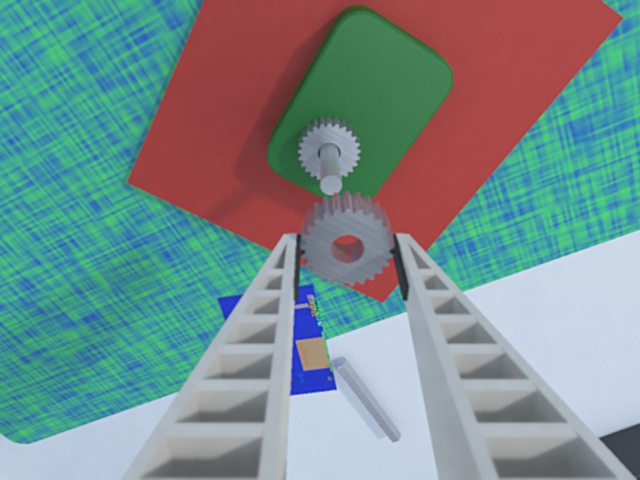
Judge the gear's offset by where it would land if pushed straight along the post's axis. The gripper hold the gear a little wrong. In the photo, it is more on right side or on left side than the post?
Right side
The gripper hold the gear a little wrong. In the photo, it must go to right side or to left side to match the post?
Left side
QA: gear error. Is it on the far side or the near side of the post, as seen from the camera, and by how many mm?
Near side, 4.6 mm
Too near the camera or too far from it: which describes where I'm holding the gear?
Too near the camera.
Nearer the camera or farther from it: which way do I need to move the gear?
Farther from it.
